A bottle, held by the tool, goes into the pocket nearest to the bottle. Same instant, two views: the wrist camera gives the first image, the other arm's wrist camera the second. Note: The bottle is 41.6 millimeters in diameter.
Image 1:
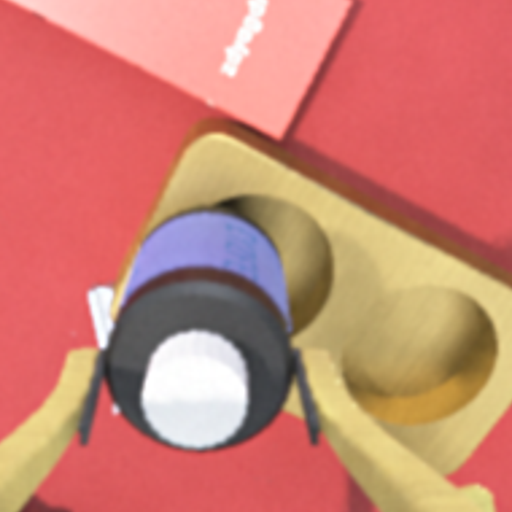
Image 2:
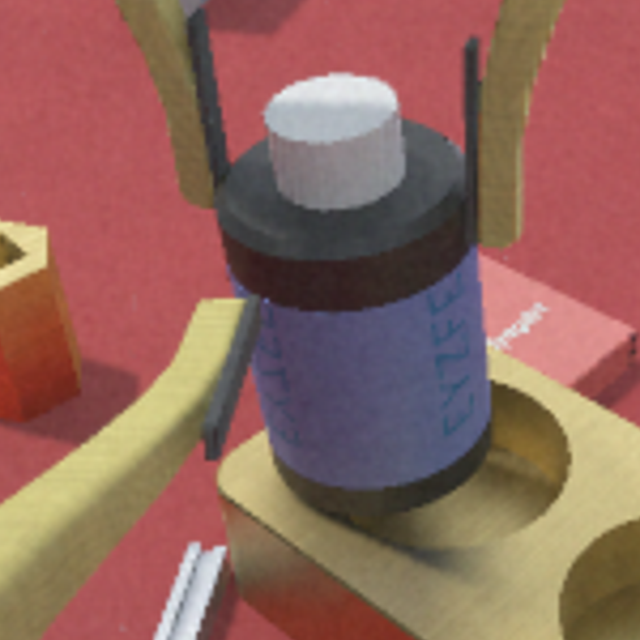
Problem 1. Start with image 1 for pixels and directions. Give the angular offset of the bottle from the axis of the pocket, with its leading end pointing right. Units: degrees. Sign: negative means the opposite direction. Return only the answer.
3
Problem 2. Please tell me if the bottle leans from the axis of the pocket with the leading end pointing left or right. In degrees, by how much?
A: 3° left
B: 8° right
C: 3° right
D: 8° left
C
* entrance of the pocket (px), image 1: (252, 274)
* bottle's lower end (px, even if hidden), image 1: (208, 277)
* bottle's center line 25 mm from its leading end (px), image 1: (204, 312)
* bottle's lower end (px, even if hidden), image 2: (383, 441)
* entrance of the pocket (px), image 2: (447, 456)
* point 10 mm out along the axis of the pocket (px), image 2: (445, 416)
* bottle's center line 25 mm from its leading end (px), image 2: (367, 339)
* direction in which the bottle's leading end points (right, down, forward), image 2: [0.07, 0.77, 0.63]
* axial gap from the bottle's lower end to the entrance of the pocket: 1.1 mm
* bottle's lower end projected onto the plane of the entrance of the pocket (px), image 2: (384, 446)
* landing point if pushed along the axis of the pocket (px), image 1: (208, 275)
